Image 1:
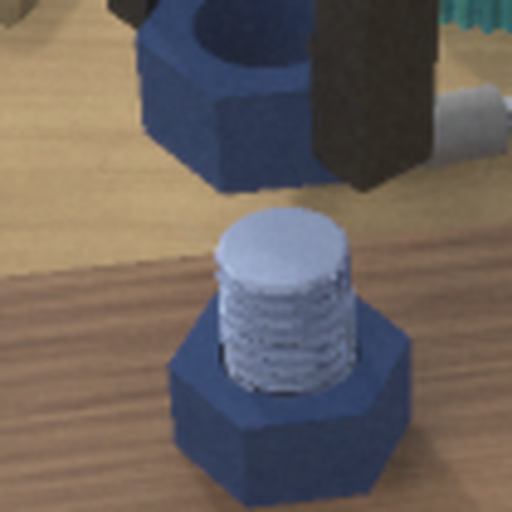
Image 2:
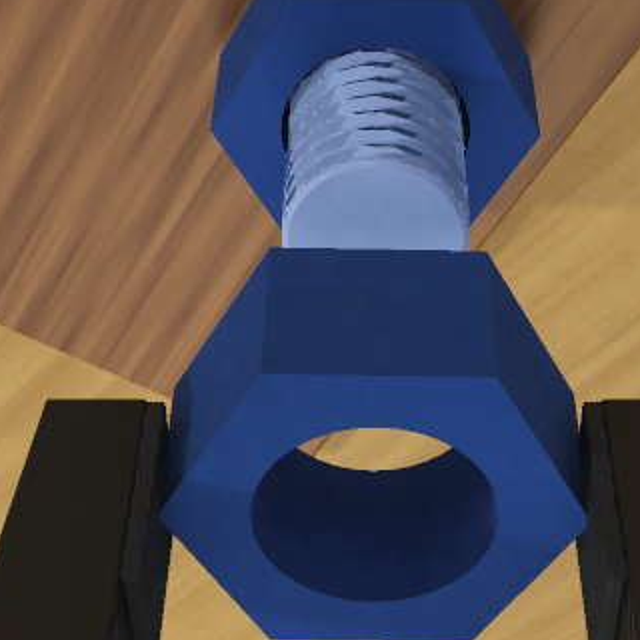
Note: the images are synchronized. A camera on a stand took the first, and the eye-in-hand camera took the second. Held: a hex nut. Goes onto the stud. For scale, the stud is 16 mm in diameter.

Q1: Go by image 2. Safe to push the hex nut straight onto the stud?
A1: Yes. It's lined up and straight, so push it straight on.
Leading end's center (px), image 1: [274, 121]
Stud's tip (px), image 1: [283, 246]
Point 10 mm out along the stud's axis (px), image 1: [278, 179]
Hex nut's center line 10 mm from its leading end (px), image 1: [270, 49]
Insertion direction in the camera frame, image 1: [-0.02, 0.73, 0.69]
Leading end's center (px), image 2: [374, 388]
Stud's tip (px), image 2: [375, 242]
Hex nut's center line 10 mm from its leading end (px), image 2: [374, 482]
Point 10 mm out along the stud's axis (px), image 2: [375, 318]
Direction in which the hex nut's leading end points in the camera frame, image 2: [0.00, -0.70, 0.71]
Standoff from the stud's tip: 18.3 mm
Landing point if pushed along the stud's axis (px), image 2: [374, 242]
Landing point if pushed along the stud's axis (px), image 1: [282, 245]
